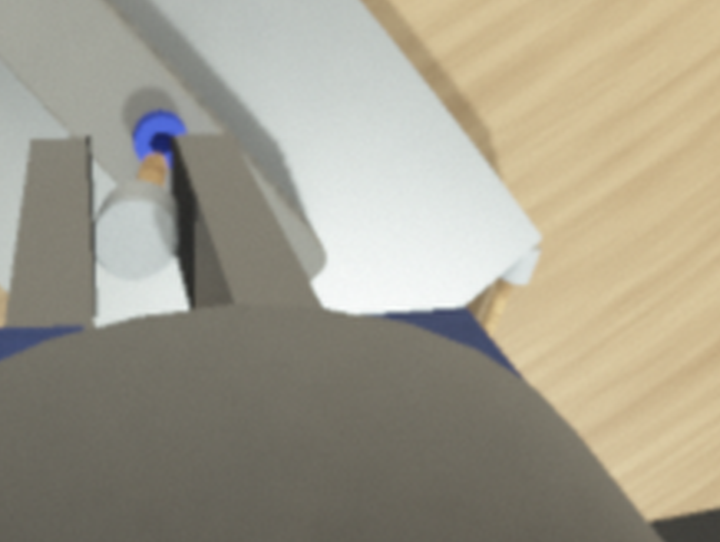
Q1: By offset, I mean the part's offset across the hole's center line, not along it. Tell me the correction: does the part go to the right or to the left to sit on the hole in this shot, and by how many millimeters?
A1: To the right, 2.3 millimeters
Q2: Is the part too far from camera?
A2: No
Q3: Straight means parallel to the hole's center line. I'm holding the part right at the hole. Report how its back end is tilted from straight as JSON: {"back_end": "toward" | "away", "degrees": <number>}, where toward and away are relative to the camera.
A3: {"back_end": "toward", "degrees": 6}
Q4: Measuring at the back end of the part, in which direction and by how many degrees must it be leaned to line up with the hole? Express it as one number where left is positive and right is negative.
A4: -5°
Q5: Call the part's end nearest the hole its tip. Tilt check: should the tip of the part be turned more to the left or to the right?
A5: left
